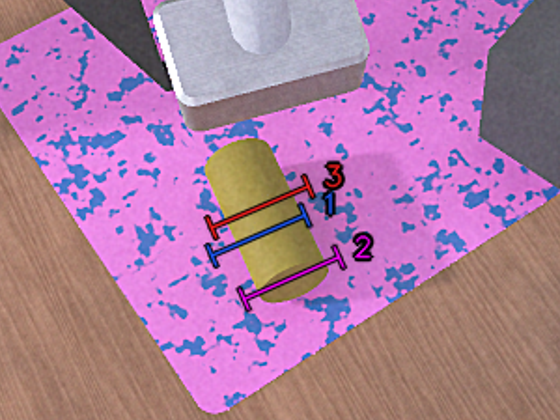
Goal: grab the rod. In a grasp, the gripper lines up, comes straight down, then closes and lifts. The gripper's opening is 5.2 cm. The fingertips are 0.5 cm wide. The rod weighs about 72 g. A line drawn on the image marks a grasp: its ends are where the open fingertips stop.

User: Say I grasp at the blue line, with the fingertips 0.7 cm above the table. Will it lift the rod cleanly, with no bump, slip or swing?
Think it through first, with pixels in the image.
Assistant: Open fingertips: (211, 255) and (304, 215)
Way in: clear.
The fingers overlap it by 2.9 cm from their tips.
Width at the pads: 3.6 cm
Once gripped, the pads press on it head-on.
Weight: about 72 g
Center of mass: (265, 220), 0.1 cm horizontally from the middle of where it's gripped
The pads can hold that.
Answer: Yes.
